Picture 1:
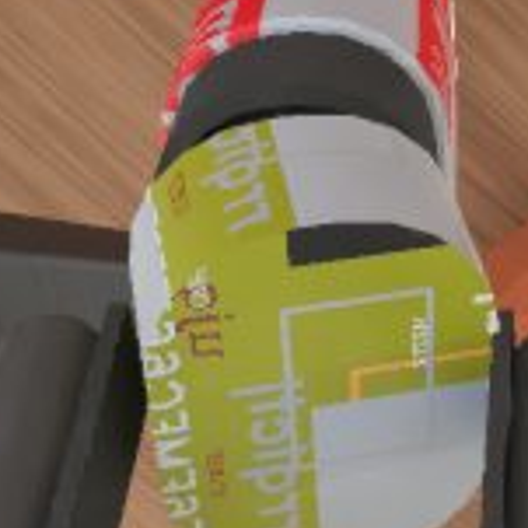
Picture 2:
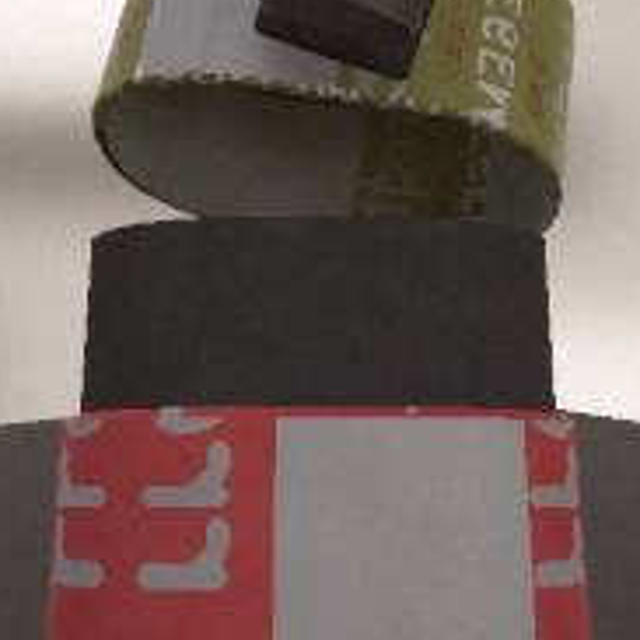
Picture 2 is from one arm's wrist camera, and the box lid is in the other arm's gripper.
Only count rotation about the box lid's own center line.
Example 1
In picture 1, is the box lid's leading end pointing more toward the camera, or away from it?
Away

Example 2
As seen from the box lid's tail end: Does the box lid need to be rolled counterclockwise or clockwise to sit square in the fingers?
Counterclockwise
